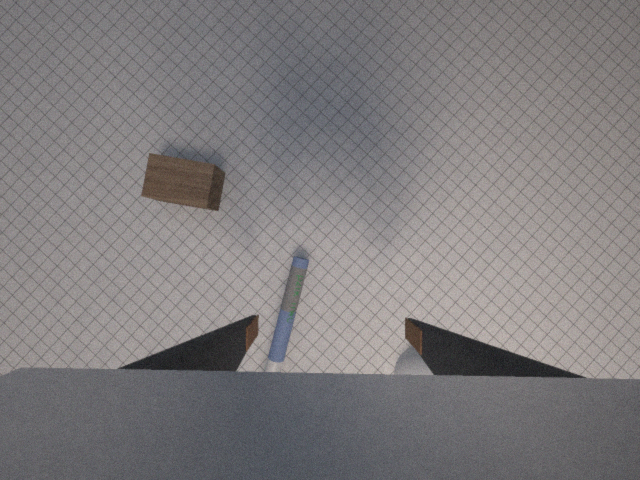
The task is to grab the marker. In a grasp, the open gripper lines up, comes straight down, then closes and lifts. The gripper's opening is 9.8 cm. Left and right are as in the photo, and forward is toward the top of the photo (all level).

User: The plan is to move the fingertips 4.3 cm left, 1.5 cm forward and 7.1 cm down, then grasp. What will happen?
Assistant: It's held firmly, and lifts cleanly.

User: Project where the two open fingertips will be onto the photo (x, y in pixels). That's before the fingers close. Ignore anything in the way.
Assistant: (233, 283) and (333, 285)

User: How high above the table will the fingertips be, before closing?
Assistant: 0.8 cm

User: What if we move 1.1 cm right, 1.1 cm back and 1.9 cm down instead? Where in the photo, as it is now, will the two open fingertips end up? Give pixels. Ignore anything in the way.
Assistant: (280, 330) and (409, 332)

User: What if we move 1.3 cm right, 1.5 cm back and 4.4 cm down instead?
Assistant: (287, 324) and (401, 327)
